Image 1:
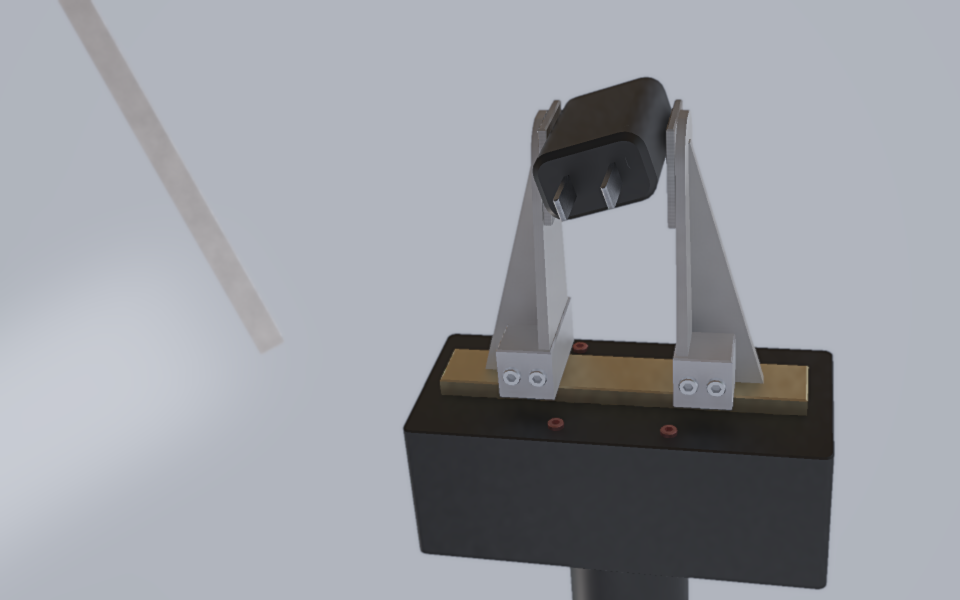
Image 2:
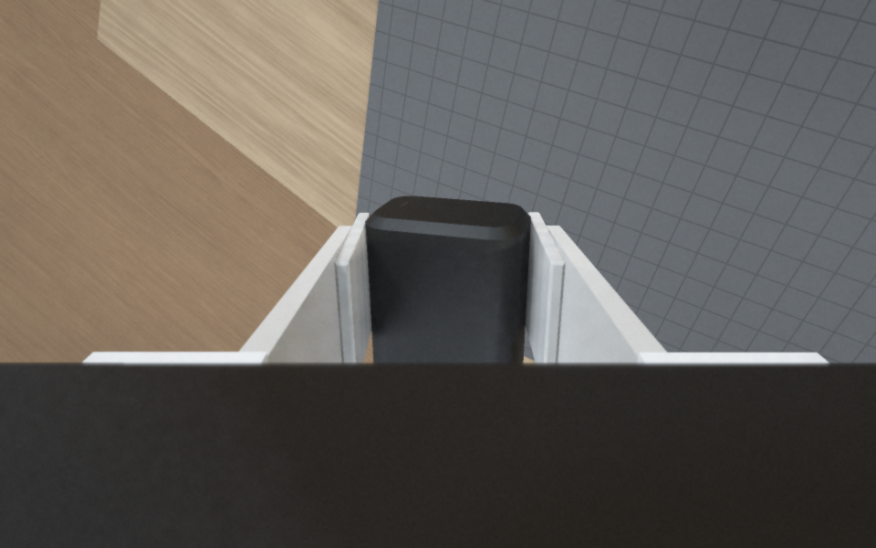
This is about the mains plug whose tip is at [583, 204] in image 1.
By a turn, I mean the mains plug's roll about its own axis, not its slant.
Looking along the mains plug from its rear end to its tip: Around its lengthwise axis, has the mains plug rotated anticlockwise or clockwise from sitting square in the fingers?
Clockwise
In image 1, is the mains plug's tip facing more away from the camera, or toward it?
Toward
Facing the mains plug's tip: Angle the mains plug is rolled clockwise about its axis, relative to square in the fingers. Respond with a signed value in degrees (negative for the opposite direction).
-17
